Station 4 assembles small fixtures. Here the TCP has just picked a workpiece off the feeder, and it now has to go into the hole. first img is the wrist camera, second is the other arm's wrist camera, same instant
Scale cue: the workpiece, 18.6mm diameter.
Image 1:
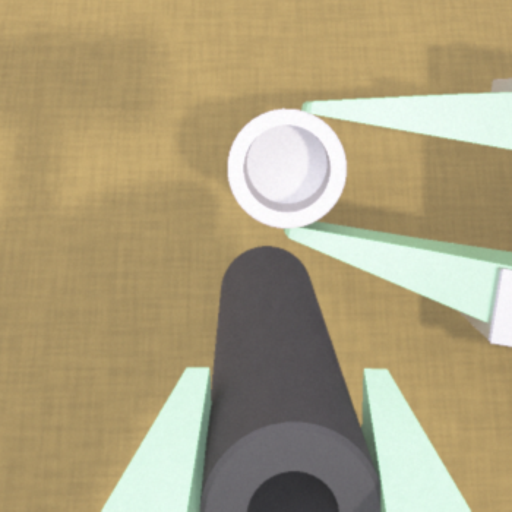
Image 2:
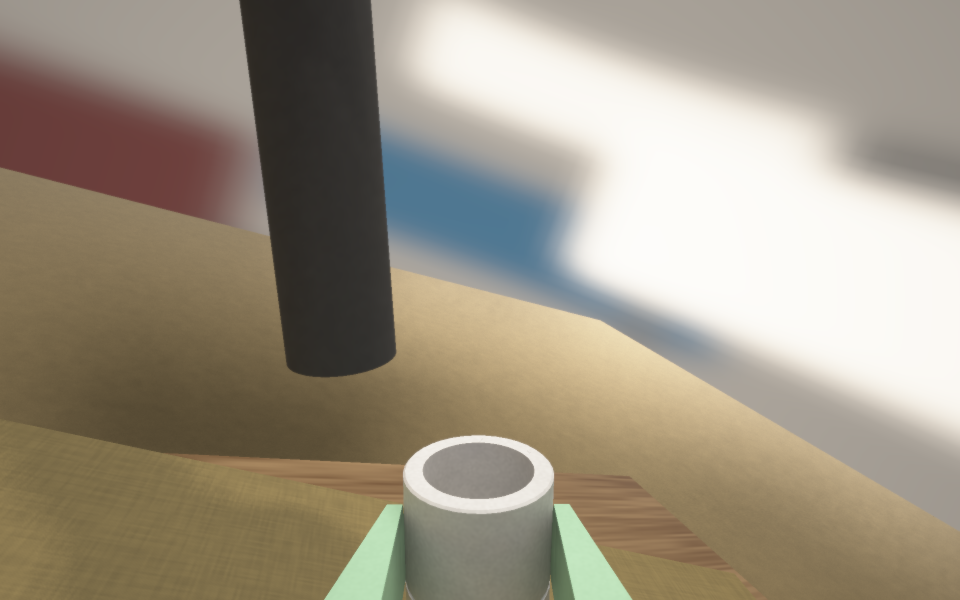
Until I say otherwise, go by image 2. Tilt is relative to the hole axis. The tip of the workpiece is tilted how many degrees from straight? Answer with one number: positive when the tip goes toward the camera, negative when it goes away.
-3°
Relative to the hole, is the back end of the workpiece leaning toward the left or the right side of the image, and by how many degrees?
Toward the left side, 2 degrees
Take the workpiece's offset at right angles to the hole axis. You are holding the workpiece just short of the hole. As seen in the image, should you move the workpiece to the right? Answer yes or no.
Yes
